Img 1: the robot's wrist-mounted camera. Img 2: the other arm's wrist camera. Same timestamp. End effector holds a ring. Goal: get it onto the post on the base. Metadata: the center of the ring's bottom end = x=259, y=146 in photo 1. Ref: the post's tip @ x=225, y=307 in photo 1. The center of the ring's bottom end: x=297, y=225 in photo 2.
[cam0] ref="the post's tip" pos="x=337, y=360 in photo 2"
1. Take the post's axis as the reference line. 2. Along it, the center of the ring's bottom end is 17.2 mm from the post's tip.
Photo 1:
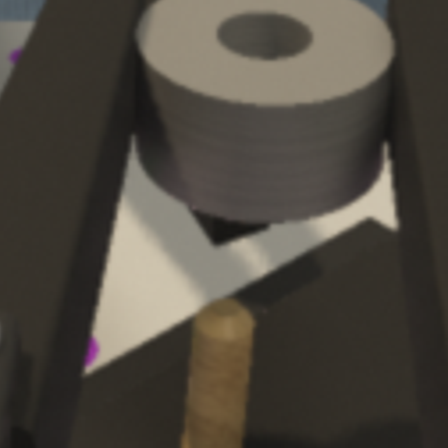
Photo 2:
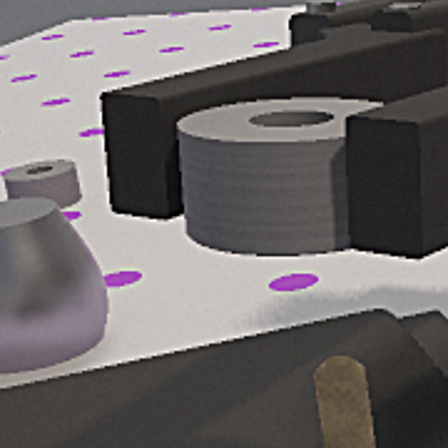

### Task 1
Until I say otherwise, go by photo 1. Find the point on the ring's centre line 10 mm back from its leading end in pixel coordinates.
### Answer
x=263, y=56
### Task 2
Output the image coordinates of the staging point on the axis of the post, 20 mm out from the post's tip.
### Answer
x=242, y=124
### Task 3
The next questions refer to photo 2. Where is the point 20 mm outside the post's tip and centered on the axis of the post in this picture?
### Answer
x=314, y=199
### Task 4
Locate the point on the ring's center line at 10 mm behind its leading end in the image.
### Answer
x=292, y=139
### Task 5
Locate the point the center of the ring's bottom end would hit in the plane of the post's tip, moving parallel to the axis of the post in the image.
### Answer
x=318, y=363
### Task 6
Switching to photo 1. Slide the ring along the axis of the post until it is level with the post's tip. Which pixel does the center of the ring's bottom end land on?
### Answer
x=244, y=301
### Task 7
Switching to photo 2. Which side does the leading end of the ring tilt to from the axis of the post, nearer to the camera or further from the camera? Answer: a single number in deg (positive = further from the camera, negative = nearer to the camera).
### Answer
-2
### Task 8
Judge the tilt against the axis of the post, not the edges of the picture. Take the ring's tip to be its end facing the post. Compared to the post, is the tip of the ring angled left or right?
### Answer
Left.
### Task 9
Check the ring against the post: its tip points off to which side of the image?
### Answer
Left
